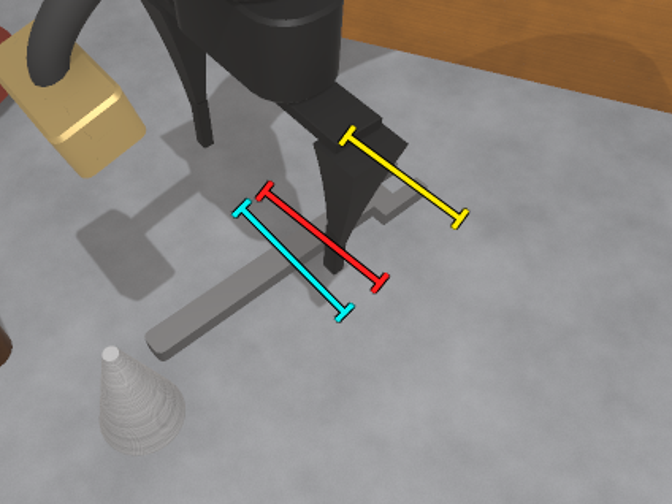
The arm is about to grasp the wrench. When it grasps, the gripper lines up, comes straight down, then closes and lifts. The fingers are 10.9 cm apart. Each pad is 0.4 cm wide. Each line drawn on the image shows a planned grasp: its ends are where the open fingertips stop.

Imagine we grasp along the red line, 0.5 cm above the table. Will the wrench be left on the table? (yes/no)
no
